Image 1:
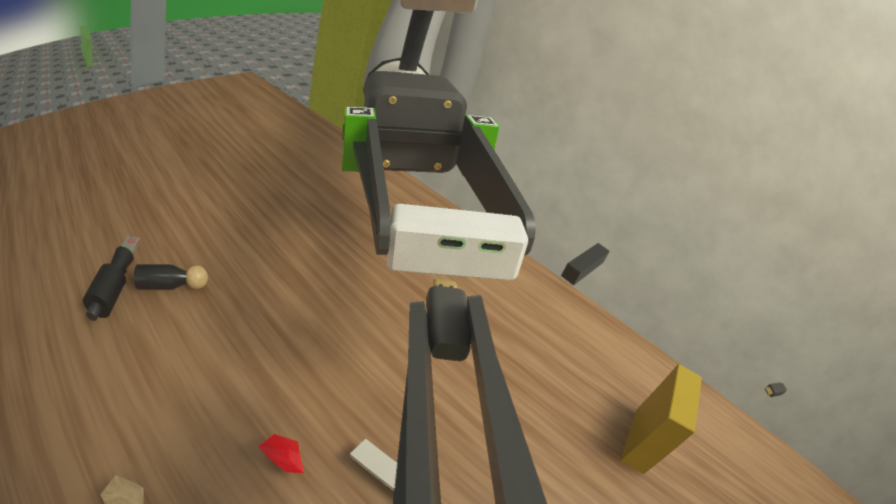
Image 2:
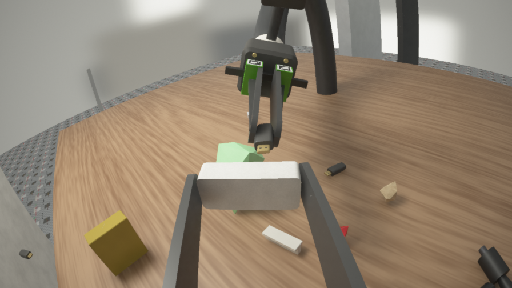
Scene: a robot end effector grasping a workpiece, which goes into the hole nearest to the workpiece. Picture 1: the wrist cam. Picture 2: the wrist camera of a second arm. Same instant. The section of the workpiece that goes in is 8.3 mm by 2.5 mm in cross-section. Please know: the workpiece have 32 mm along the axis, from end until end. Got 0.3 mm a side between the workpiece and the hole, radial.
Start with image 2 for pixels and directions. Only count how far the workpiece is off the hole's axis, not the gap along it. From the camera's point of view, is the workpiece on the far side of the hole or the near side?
The far side
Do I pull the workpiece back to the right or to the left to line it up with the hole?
left
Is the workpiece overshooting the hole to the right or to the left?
right
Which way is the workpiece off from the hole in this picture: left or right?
right
